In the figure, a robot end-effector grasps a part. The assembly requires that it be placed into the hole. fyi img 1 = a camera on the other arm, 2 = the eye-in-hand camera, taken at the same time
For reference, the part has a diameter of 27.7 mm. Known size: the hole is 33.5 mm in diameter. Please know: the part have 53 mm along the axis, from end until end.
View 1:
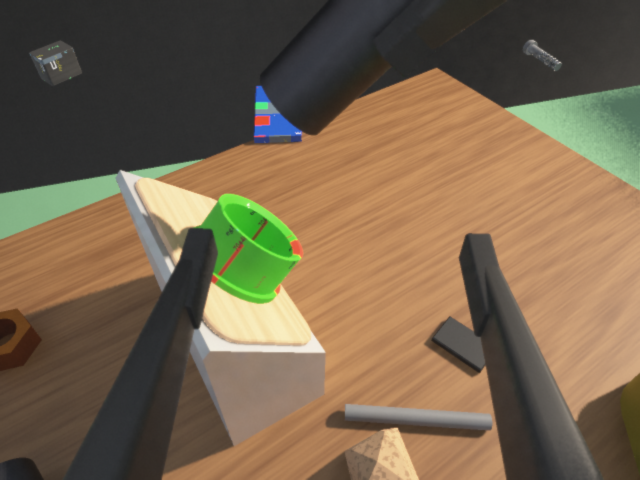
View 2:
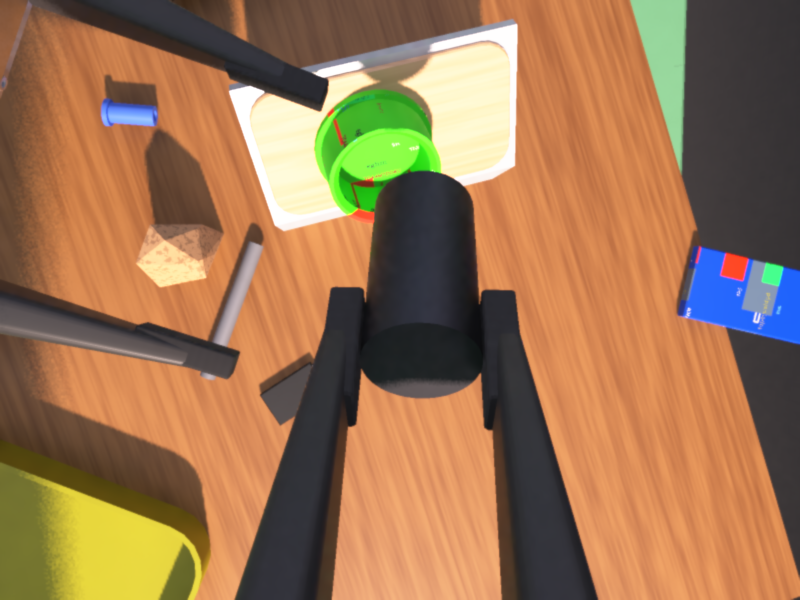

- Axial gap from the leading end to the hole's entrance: 47.3 mm
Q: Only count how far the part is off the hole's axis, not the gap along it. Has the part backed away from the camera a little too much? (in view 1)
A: No
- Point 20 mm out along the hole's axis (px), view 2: (399, 213)
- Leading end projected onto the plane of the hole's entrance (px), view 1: (216, 208)
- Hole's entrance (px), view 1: (262, 226)
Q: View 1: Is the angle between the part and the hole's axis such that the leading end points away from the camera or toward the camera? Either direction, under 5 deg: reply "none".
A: Away
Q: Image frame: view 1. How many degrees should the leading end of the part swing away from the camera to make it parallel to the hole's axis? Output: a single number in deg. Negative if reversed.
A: -13
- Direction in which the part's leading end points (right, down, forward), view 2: [0.04, -0.73, 0.68]
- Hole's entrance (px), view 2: (386, 178)
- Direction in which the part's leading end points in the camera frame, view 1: [-0.70, 0.54, 0.46]
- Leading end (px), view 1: (291, 103)
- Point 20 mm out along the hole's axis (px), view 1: (291, 188)
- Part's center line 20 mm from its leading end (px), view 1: (332, 62)
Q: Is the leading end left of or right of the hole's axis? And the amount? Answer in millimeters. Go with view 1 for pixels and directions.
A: 18.2 mm left
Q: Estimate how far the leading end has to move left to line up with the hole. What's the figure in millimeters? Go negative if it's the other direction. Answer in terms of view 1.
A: -18.2
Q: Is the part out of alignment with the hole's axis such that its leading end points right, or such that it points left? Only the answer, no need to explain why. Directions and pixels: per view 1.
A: Left
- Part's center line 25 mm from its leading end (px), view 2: (422, 274)
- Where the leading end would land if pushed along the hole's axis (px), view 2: (386, 121)
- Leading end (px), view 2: (424, 211)
